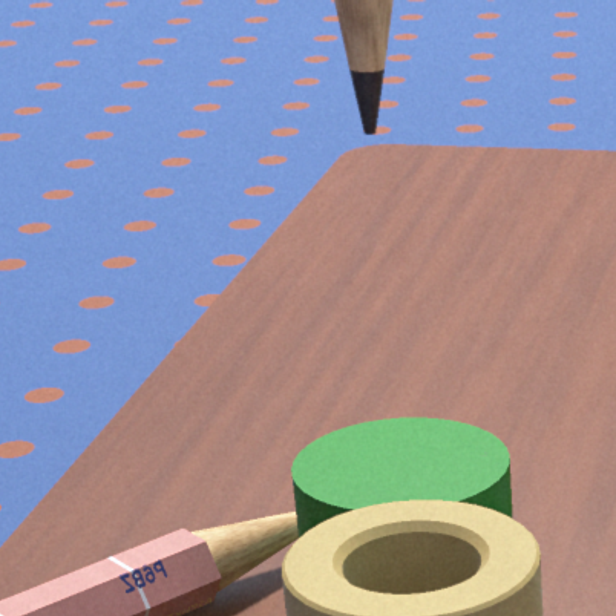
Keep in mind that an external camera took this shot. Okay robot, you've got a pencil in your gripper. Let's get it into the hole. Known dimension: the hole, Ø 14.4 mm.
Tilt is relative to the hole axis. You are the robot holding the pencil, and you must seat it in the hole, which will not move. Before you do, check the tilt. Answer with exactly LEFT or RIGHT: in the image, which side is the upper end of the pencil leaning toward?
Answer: RIGHT

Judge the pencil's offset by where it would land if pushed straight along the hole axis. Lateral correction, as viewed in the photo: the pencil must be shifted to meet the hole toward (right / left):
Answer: Right

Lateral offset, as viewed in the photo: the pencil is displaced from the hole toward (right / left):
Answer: Left

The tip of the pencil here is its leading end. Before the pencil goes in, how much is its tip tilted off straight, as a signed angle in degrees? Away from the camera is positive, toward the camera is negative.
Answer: -2°
